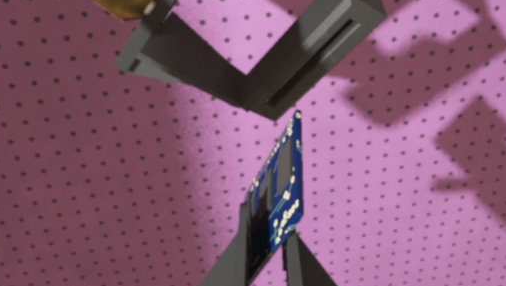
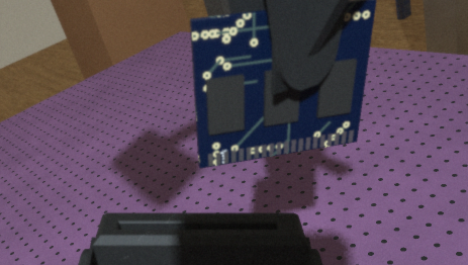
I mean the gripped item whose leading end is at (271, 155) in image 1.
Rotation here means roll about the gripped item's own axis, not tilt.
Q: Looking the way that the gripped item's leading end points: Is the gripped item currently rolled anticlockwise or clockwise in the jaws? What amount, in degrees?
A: Clockwise, 22.5°

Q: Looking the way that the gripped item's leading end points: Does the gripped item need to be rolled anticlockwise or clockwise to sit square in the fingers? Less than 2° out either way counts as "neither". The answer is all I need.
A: Anticlockwise
